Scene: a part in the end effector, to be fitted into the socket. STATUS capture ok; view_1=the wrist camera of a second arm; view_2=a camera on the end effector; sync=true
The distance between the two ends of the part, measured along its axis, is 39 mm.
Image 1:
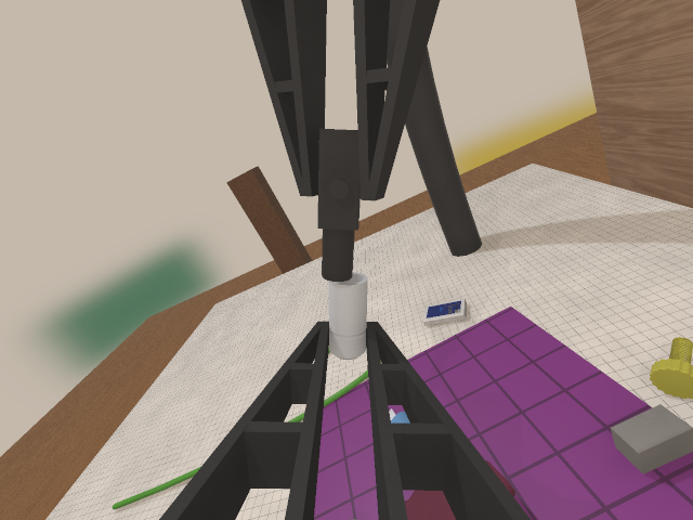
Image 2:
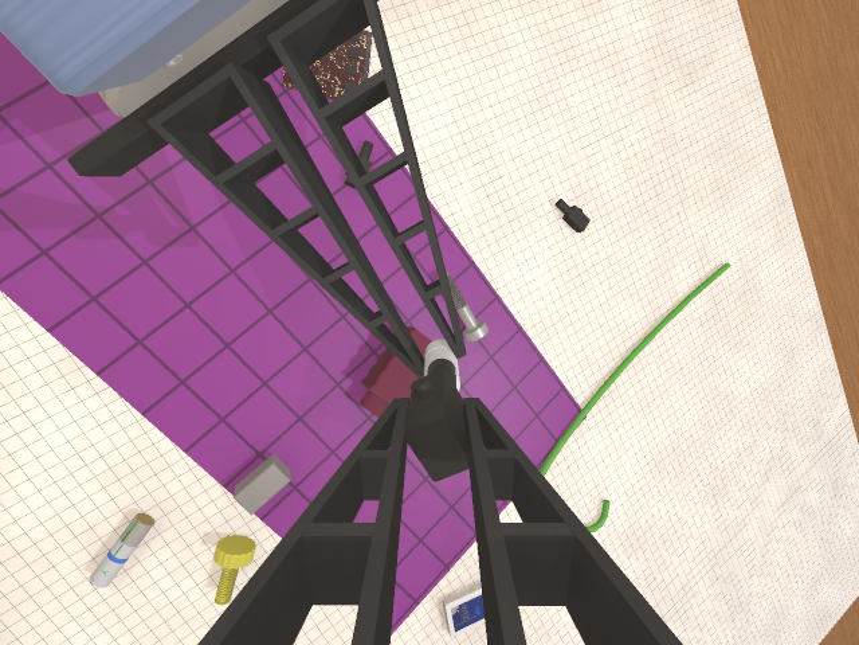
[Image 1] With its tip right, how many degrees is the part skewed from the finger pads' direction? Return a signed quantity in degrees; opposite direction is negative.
-2
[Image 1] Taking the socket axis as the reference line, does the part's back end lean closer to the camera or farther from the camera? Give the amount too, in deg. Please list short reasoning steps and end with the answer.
If it were straight, the part would be seen about 70° from end-on
It's seen about 70° from end-on
Its back end leans 70 - 70 = 0°
Answer: 0°
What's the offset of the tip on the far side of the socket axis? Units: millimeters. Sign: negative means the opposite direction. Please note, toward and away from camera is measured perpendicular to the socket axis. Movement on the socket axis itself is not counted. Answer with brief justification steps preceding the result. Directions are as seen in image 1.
Image 1: tip at x=336, y=276, socket at x=348, y=278
Image 2: tip at x=441, y=370, socket at x=441, y=385
Let g be the gap along the axis, d the offset away from image 1's camera, and s the offset to the right in image 1
s ≈ -3.3 mm
In image 1 it looks 0.4 mm out along the axis: 0.94 g + 0.34 d + 0.01 s = 0.4
In image 2 it looks -4.7 mm out along the axis: 0.49 g + 0.77 d + 0.4 s = -4.7
Solving: g = 2.7 mm, d = -6.1 mm
Answer: -6.1
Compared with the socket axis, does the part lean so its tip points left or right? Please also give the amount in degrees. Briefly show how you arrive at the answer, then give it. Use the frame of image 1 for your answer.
Tip at x=336, y=276
30 mm back along its center line: x=340, y=168
If it were straight, that would be at x=336, y=168
The difference has a component of 4.2 px right
At about 3.83 px/mm, that's 4.2 / 3.83 = 1.1 mm
Its back end leans asin(1.1 / 30) = 2° that way, so its tip points left
Answer: 2° left
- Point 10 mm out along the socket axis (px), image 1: x=348, y=246
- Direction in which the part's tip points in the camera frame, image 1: [-0.04, 0.95, 0.30]
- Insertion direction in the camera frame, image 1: [-0.01, 0.96, 0.29]
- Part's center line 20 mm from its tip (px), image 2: x=440, y=405
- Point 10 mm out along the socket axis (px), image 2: x=442, y=401
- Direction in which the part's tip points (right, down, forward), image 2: [0.05, -0.36, 0.93]
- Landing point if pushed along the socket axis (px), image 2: x=441, y=366
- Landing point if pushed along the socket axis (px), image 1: x=336, y=285
